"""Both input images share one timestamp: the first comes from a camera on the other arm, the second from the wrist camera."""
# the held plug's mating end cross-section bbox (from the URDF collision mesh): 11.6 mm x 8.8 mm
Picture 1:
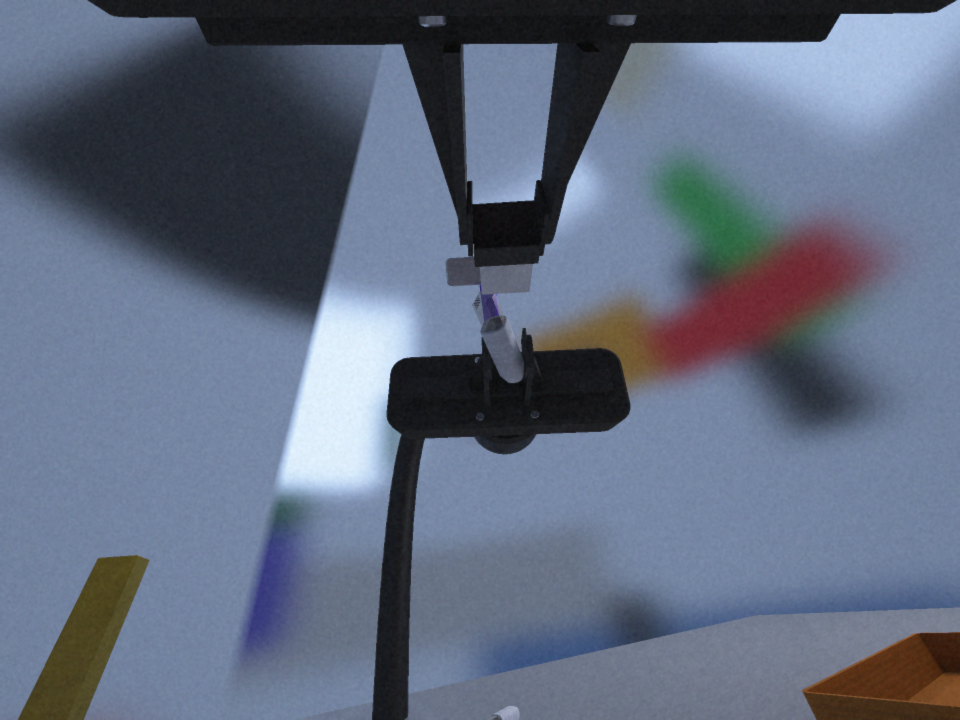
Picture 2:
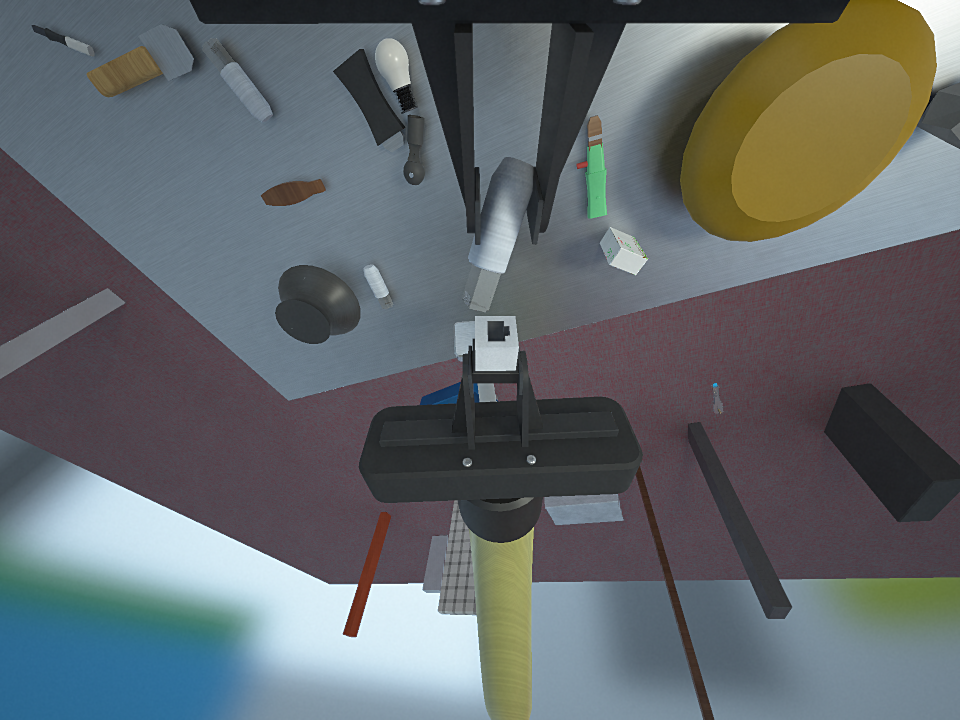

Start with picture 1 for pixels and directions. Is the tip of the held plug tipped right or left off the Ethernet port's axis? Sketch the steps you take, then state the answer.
Tip at (481, 296)
30 mm back along its center line: (503, 348)
If it were straight, that would be at (484, 332)
The difference has a component of 18.4 px right
At about 1.95 px/mm, that's 18.4 / 1.95 = 9.4 mm
Its tail end leans asin(9.4 / 30) = 18° that way, so its tip points left
So: Left
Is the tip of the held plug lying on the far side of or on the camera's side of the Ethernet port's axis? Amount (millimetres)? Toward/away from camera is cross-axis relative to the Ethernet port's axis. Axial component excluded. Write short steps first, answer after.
Tip at (481, 296), Ethernet port at (504, 274)
Gap along the axis ≈ 18.6 mm
Pushed straight in, it lands at (479, 267)
Its miss has a component of 8.5 px away from the camera
Scale that way ≈ 1.92 px/mm
Offset = 8.5 / 1.92 = 4.4 mm
So: Far side, 4.4 mm
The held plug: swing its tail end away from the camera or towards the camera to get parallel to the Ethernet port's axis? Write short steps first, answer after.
Tip at (481, 296)
30 mm back along its center line: (503, 348)
If it were straight, that would be at (484, 332)
The difference has a component of 20.9 px towards the camera
At about 1.67 px/mm, that's 20.9 / 1.67 = 12.5 mm
Its tail end leans asin(12.5 / 30) = 25° that way, so its tip points away from the camera
So: Away
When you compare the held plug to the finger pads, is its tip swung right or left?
Left
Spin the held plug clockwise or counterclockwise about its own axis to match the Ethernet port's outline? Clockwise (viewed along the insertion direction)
Clockwise
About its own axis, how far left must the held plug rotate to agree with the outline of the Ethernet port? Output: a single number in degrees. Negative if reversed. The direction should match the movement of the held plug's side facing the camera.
-11
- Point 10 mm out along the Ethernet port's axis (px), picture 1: (503, 291)
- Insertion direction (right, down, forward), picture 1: [-0.05, -0.46, -0.88]
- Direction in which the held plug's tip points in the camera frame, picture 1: [-0.36, -0.75, -0.55]
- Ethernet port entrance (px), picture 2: (496, 331)
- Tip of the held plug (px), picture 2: (473, 305)
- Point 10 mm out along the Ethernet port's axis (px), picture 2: (497, 313)
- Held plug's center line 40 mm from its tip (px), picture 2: (509, 192)
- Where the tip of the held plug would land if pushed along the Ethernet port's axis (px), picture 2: (474, 339)
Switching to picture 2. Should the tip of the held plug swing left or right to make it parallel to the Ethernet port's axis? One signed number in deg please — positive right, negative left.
17
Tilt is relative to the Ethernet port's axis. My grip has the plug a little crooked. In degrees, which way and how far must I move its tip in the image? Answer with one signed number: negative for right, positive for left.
-17°
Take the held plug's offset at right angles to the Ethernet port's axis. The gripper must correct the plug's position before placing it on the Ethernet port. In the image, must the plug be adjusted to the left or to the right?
To the right
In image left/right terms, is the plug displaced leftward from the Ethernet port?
Yes
